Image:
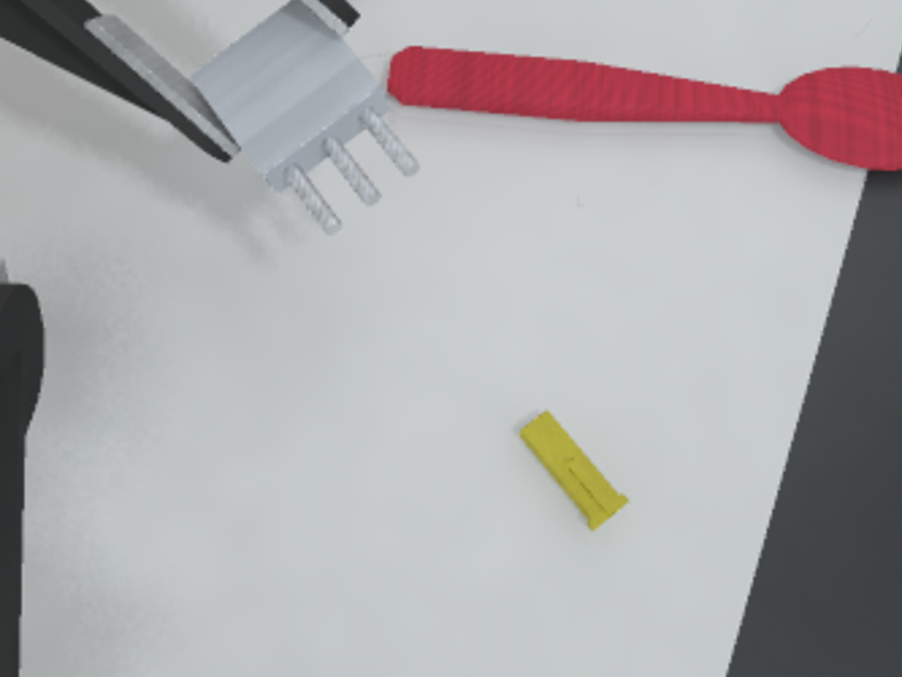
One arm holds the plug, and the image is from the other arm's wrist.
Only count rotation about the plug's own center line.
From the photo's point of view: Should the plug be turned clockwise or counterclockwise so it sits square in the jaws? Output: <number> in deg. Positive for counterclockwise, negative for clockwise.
14

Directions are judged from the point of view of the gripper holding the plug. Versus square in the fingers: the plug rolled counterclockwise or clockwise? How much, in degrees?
14° counterclockwise
